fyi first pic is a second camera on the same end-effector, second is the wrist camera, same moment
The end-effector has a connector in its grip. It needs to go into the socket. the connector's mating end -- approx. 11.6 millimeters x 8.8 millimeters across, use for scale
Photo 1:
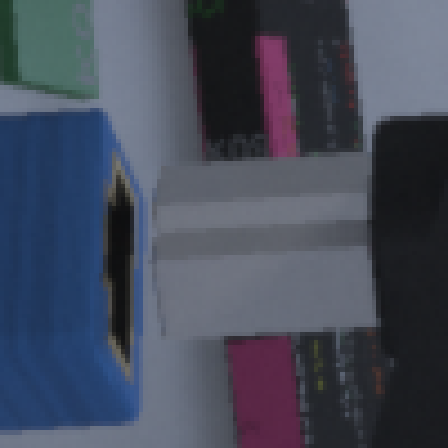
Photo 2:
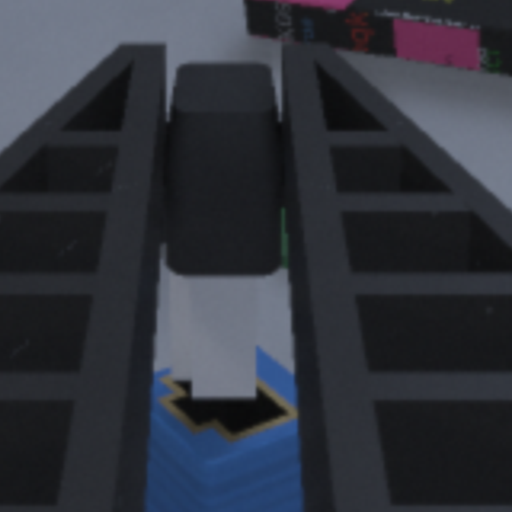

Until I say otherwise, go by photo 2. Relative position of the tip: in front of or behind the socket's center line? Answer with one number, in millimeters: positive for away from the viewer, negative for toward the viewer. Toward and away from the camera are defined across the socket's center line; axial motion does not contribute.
0.6

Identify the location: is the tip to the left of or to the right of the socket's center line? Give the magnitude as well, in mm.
Left, 0.6 mm

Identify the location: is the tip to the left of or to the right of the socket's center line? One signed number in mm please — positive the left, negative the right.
0.6

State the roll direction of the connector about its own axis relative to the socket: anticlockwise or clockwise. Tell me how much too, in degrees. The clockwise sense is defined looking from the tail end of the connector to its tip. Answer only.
Clockwise, 33°

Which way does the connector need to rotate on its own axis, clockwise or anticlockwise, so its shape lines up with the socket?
Anticlockwise
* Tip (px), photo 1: (165, 251)
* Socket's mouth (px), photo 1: (122, 267)
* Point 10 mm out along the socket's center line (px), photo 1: (263, 257)
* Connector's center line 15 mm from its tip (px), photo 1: (378, 237)
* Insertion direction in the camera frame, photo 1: [-1.00, 0.08, 0.03]
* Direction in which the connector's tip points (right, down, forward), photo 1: [-1.00, 0.07, 0.03]
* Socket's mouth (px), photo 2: (229, 396)
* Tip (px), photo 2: (223, 368)
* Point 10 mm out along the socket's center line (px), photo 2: (229, 313)
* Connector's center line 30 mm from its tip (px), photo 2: (223, 106)
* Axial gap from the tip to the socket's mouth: 3.1 mm
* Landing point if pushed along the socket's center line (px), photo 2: (224, 393)
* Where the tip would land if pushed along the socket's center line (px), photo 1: (122, 254)

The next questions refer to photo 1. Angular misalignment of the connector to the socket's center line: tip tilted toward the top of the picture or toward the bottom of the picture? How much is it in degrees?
0°
